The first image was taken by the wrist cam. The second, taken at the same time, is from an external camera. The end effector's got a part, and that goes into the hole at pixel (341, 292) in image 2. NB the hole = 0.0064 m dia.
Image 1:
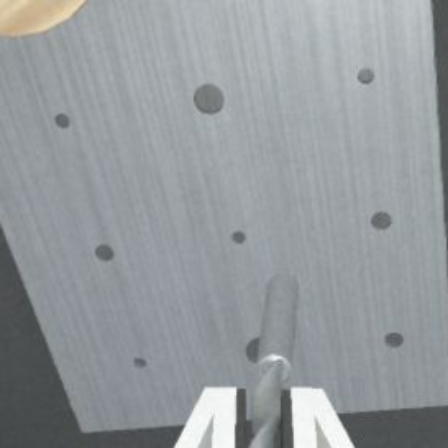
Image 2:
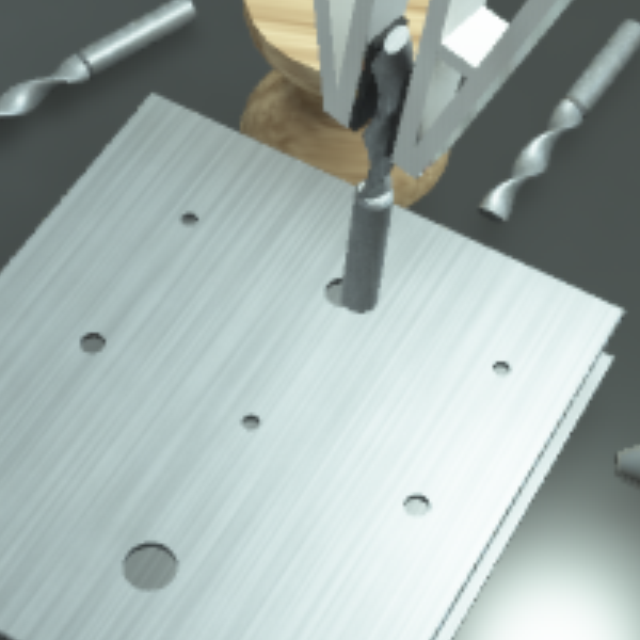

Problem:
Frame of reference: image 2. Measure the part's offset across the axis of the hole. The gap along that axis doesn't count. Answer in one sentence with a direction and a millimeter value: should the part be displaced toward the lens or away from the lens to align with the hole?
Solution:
It should be displaced 28.1 mm away from the lens.
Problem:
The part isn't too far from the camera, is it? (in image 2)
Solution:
No, it isn't.
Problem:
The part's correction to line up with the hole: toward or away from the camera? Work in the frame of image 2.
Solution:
Away
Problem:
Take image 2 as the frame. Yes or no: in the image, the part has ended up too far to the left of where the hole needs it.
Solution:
No
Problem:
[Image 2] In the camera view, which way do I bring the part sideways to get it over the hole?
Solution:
To the left
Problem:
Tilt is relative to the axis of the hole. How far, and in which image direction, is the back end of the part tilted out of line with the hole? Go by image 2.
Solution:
2° to the right
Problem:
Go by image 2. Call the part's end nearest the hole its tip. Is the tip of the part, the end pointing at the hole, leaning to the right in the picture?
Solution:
No
